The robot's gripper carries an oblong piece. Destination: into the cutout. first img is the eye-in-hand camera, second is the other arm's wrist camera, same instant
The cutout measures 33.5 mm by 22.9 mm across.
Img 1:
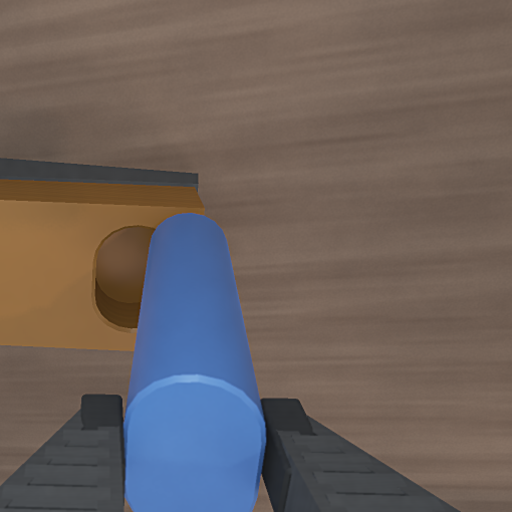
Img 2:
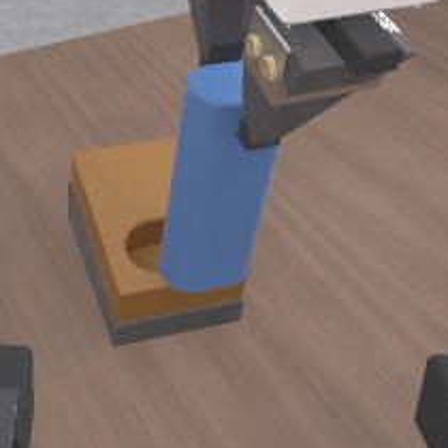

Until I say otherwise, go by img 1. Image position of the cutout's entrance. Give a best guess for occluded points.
(134, 281)
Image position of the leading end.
(186, 265)
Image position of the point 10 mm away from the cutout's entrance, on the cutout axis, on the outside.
(136, 298)
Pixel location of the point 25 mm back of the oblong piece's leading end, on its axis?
(187, 306)
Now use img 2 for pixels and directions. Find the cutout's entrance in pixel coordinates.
(170, 242)
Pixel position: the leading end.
(202, 267)
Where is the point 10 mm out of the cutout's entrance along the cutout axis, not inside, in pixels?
(174, 225)
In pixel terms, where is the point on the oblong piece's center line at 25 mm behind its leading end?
(212, 215)
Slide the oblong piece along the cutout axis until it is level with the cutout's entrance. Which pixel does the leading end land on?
(201, 270)
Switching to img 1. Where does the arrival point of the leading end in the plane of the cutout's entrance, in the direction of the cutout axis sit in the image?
(185, 263)
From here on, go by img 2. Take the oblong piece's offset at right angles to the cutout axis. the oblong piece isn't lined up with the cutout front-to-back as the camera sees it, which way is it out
forward, toward the camera
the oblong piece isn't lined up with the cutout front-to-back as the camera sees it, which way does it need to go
back, away from the camera
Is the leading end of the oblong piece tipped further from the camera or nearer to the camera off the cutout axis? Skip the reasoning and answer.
nearer
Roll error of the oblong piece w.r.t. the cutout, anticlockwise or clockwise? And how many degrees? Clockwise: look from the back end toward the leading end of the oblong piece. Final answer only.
2° anticlockwise
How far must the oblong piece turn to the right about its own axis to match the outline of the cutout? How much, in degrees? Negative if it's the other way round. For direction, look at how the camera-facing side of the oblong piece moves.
-2
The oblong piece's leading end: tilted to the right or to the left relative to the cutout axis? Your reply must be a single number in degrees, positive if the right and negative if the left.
2
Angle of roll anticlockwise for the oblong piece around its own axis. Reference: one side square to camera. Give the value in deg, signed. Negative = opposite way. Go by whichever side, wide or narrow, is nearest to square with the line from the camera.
32
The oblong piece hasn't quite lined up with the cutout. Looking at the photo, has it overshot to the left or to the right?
It has overshot to the right.
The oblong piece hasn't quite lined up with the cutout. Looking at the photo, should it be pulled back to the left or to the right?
It should be pulled back to the left.
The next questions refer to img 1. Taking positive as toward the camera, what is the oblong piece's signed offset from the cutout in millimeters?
+2.6 mm
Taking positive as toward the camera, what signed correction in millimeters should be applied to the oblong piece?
-2.6 mm
